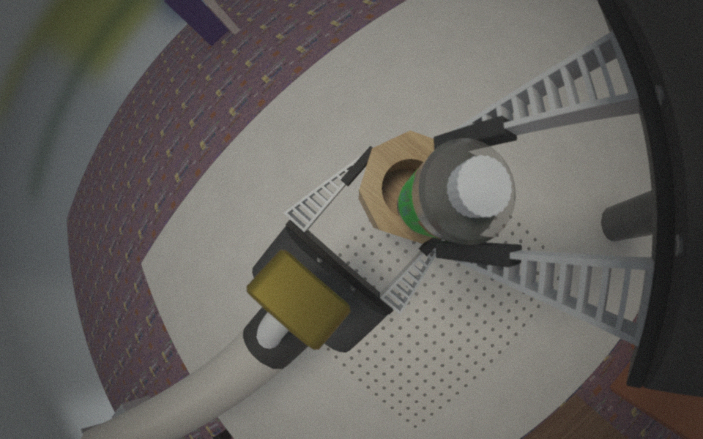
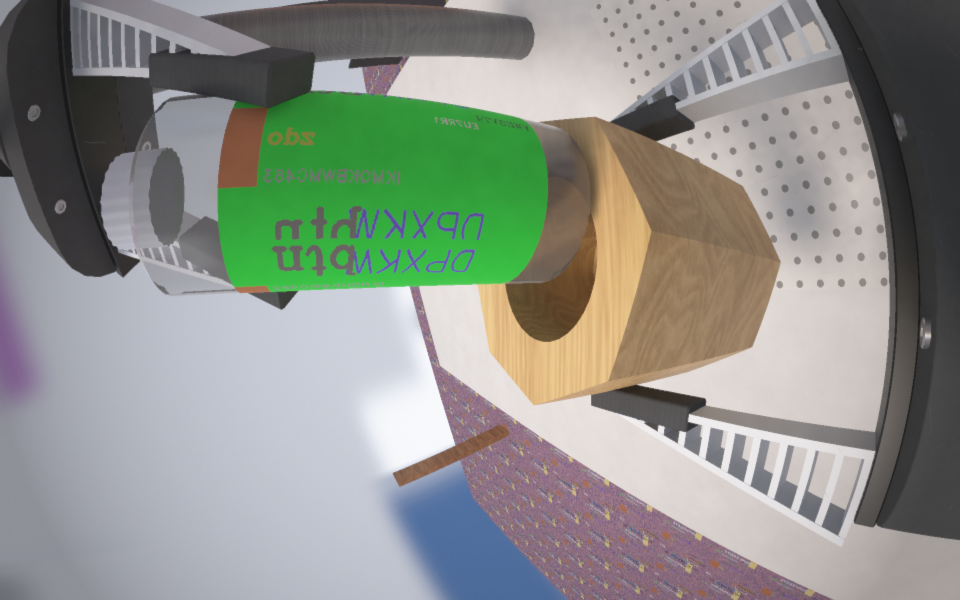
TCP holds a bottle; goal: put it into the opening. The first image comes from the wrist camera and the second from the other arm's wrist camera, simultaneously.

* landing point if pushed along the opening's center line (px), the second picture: [545, 204]
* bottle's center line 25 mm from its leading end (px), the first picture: [433, 202]
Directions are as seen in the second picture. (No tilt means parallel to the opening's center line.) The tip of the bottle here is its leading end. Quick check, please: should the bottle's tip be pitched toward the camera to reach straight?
Yes
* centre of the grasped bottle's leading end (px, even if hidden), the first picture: [425, 204]
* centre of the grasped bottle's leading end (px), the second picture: [542, 204]
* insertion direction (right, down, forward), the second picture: [0.92, 0.00, 0.40]
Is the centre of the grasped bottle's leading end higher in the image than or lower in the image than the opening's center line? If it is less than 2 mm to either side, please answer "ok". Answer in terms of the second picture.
higher
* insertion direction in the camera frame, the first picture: [0.02, 0.01, 1.00]
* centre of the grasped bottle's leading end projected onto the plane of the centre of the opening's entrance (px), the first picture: [424, 205]
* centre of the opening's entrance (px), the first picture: [412, 189]
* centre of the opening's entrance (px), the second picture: [541, 258]
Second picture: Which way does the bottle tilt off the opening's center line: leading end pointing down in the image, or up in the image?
up
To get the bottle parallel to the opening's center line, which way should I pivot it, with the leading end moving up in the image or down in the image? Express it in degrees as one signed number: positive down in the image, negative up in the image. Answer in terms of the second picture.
2
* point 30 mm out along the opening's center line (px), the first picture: [422, 182]
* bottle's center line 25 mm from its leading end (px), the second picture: [451, 195]
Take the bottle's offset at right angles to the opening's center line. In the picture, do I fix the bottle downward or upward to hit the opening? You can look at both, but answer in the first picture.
Fix it upward in the picture.
